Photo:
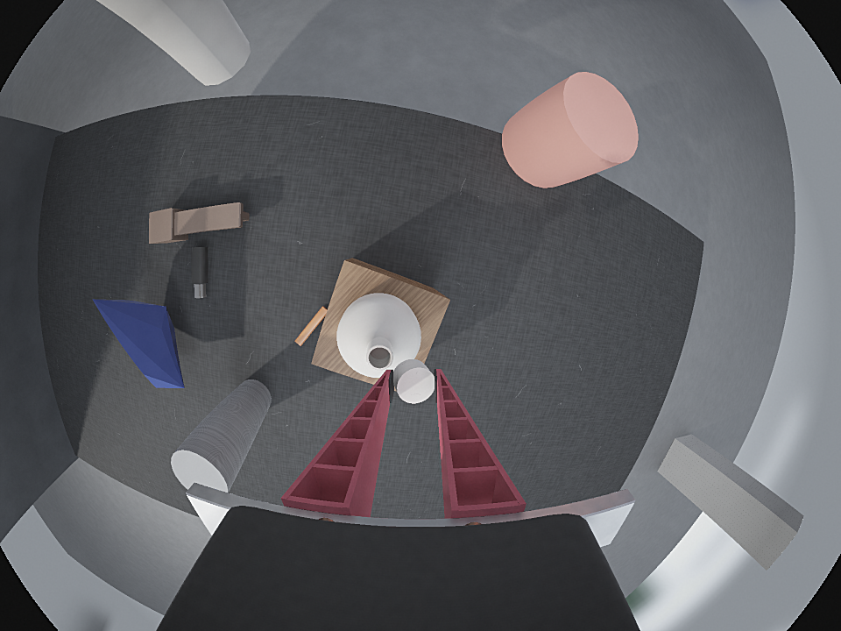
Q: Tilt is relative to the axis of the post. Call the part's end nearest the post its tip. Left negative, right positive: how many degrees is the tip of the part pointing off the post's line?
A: -9°
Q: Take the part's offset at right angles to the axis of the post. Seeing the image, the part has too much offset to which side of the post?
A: The right
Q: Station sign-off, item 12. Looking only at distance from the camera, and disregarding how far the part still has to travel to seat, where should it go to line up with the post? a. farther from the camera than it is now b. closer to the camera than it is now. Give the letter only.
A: b
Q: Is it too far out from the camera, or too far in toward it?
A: Too far out from the camera, 10.7 mm.
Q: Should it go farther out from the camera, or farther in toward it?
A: Farther in toward the camera, 10.7 mm.
